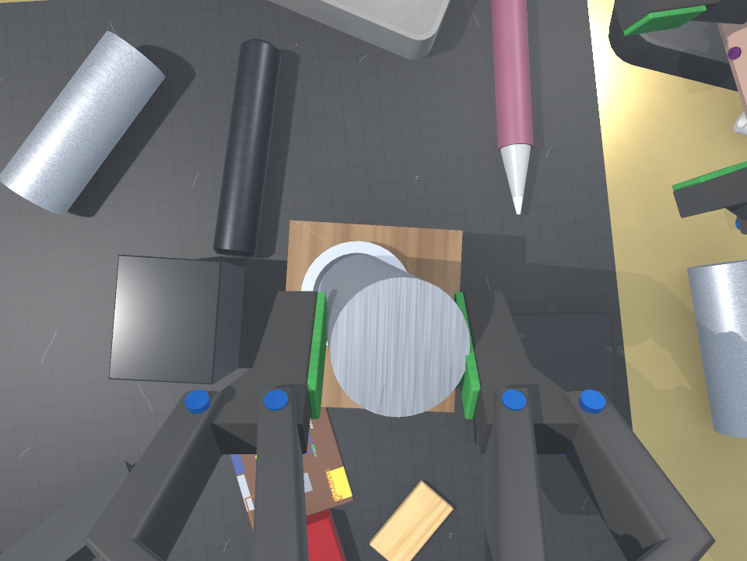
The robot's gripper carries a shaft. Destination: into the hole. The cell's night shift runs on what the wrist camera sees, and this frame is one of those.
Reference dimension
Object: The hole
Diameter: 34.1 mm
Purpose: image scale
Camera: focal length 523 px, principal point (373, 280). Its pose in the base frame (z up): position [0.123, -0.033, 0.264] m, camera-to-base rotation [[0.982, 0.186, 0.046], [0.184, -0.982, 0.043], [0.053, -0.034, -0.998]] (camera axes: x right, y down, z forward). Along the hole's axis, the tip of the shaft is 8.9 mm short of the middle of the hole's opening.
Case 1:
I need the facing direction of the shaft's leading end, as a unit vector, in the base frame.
[-0.10, 0.12, -0.99]

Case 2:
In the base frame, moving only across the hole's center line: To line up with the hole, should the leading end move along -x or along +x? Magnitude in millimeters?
1.0 mm -x

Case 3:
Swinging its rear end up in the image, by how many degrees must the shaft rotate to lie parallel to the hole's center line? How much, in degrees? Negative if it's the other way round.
8

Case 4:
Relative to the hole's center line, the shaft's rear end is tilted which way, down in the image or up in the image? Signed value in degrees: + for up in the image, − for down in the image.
-8

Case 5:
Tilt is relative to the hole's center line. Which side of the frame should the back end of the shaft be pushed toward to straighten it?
Left

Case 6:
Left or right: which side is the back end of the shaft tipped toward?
Right

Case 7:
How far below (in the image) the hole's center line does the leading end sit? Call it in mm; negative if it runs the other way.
-0.6

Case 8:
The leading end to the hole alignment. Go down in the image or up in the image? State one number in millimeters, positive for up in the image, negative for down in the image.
-0.6

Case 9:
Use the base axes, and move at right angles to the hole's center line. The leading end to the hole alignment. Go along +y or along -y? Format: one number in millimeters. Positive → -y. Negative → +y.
0.8

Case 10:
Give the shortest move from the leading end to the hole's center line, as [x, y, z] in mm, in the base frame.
[-1.0, -0.8, 0.0]

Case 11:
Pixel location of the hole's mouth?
(357, 297)

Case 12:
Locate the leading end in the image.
(360, 295)

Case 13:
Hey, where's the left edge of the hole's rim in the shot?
(312, 297)

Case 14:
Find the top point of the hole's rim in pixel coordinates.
(357, 252)

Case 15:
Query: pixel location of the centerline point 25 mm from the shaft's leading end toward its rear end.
(369, 306)

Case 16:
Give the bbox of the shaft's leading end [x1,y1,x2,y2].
[320, 255, 401, 335]

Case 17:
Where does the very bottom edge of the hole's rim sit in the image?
(357, 342)

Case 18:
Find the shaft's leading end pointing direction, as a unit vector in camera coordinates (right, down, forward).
[-0.13, -0.11, 0.99]

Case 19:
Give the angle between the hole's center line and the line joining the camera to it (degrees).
1

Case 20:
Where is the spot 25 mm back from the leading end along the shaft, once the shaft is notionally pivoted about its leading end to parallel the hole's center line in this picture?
(363, 295)

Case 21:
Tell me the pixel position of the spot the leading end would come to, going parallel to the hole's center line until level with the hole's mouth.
(360, 295)

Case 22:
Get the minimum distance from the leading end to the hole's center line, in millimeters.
1.3
